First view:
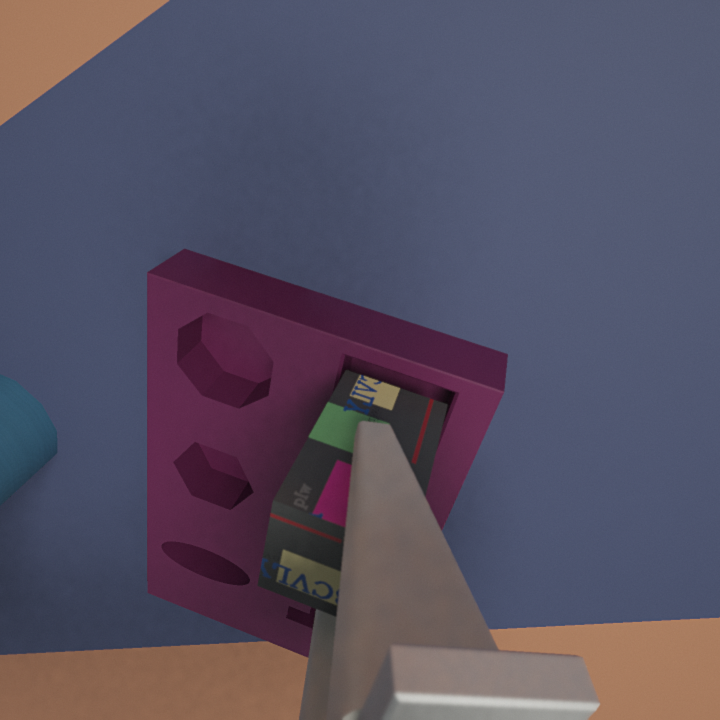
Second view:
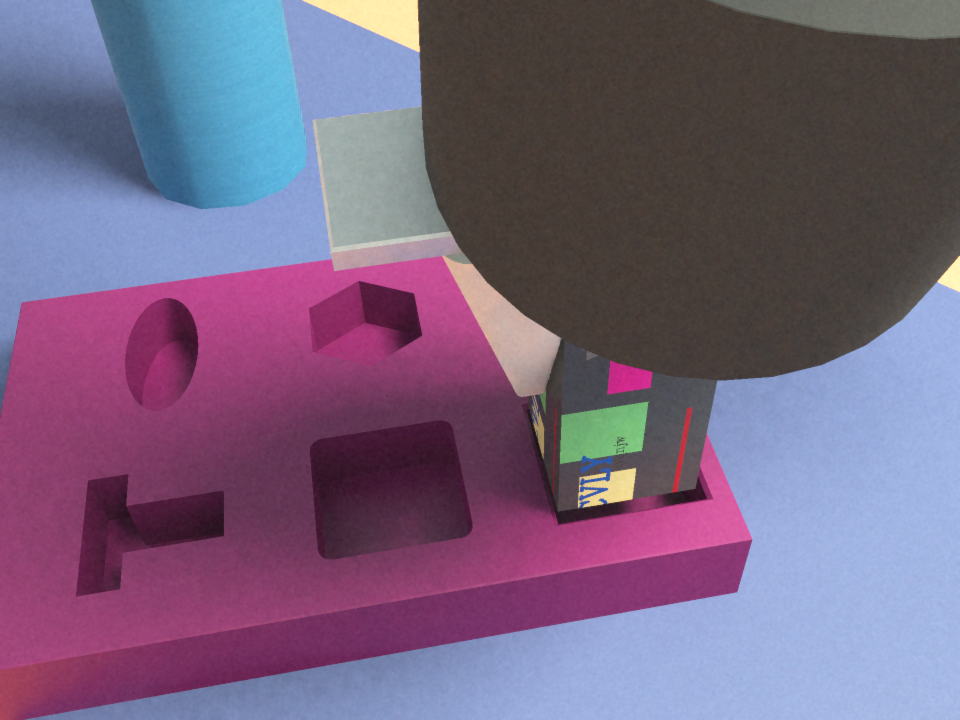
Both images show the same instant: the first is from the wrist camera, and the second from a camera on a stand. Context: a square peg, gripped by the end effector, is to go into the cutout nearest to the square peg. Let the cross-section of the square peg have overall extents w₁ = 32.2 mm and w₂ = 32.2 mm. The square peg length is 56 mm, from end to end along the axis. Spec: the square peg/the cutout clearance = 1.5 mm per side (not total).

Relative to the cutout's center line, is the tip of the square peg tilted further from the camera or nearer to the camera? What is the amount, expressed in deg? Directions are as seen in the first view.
0°
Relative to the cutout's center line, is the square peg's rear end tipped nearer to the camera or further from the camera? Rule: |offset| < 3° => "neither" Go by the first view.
neither
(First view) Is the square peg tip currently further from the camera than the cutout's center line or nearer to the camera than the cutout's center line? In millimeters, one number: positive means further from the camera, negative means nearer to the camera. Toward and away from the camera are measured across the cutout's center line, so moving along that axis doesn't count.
+1.3
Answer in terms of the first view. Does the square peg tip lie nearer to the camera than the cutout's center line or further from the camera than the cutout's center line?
further
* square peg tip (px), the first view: [383, 426]
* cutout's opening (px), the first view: [385, 419]
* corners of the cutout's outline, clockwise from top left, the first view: [344, 356], [455, 394], [423, 476], [324, 441]
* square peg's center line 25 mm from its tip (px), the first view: [363, 480]
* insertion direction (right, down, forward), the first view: [0.26, -0.50, 0.83]
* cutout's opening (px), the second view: [613, 449]
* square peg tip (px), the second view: [608, 445]
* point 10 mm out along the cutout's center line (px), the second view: [615, 422]
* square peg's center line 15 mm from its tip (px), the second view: [612, 404]
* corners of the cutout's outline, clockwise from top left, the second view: [526, 406], [662, 385], [707, 496], [558, 521]
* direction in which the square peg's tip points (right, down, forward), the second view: [0.03, 0.68, 0.73]
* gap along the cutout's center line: 2.2 mm
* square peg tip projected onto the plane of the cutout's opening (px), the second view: [608, 451]
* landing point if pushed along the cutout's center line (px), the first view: [385, 422]
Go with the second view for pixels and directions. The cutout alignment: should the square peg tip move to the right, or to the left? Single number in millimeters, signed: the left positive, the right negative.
-1.2
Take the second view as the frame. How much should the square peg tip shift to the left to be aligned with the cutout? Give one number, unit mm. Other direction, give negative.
-1.2
